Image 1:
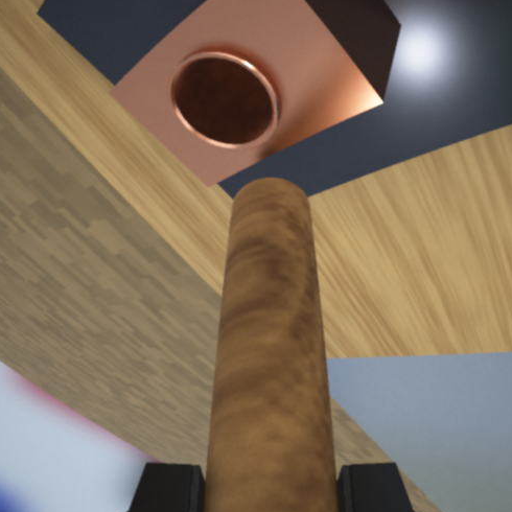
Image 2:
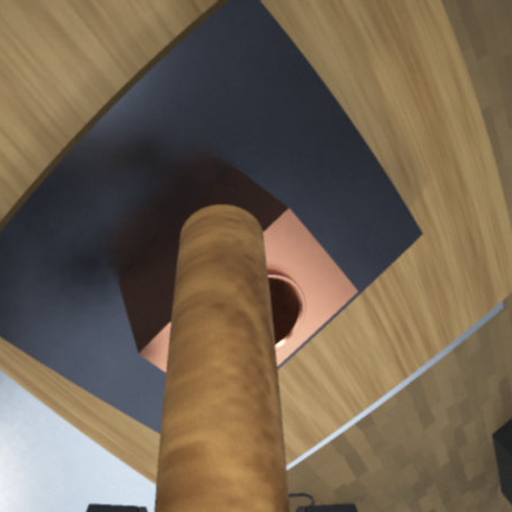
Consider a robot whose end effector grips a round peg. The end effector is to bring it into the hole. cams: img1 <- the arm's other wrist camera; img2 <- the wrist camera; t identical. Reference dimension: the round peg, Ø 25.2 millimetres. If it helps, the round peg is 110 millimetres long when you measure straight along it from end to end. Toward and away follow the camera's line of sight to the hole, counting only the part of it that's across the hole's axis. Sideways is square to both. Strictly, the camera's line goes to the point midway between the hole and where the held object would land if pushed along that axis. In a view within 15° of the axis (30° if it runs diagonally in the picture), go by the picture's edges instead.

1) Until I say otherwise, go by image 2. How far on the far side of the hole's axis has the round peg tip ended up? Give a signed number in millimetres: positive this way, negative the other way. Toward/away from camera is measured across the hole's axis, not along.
-37.5
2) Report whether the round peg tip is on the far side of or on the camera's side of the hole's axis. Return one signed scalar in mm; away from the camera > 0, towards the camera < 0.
-37.5
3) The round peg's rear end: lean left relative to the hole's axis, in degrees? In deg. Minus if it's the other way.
21
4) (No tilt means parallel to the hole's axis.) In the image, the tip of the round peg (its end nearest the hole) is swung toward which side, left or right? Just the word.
right
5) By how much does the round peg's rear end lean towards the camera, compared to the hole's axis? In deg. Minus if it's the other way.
-1
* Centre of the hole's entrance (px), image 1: (220, 105)
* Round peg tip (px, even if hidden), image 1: (271, 207)
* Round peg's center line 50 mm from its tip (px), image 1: (271, 323)
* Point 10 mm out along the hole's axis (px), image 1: (207, 124)
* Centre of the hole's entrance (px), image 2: (262, 317)
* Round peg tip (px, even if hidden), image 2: (221, 236)
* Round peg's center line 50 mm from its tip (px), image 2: (221, 360)
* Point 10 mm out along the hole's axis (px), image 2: (272, 332)
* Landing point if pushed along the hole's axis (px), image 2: (218, 231)
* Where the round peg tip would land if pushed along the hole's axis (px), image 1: (274, 199)
